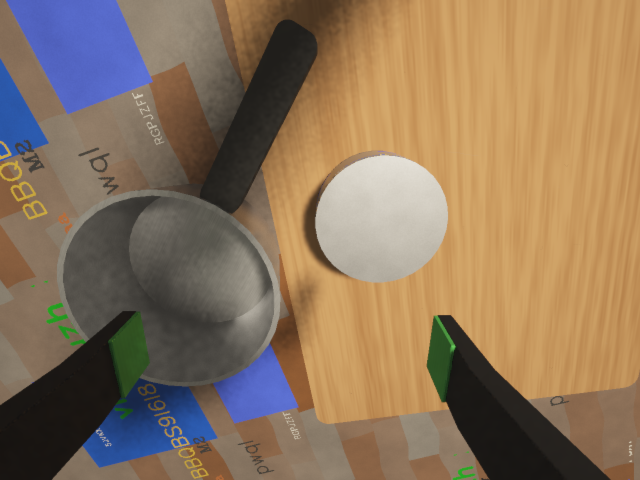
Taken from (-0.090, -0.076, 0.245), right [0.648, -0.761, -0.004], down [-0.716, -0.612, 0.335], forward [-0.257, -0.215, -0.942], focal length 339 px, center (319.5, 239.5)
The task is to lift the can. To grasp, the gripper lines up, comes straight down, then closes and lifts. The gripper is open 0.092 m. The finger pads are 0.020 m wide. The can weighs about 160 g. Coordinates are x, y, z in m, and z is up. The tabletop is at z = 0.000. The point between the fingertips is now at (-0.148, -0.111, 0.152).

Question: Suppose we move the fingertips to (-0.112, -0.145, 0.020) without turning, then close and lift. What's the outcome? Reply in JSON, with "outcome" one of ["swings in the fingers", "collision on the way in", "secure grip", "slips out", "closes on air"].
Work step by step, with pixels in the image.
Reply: Open fingertips: (310, 214) and (444, 216)
Their height above the table: 0.020 m
Way in: clear.
The fingers overlap it by 0.015 m from their tips.
Width at the pads: 0.084 m
Once gripped, the pads press on it head-on.
Weight: about 160 g
Center of mass: (377, 215), 0.001 m horizontally from the middle of where it's gripped
The pads can hold that.
Answer: {"outcome": "secure grip"}
